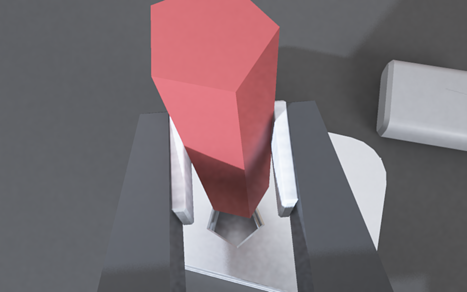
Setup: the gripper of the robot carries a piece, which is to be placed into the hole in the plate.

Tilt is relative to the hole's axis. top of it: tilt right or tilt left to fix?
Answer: right
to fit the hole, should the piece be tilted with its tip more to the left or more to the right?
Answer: left
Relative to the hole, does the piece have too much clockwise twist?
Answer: No.
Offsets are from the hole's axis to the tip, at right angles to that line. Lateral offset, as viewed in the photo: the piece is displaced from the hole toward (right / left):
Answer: Right
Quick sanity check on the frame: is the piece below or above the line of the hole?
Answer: Above
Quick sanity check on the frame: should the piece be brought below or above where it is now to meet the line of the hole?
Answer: Below
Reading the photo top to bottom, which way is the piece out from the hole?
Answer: Toward the top
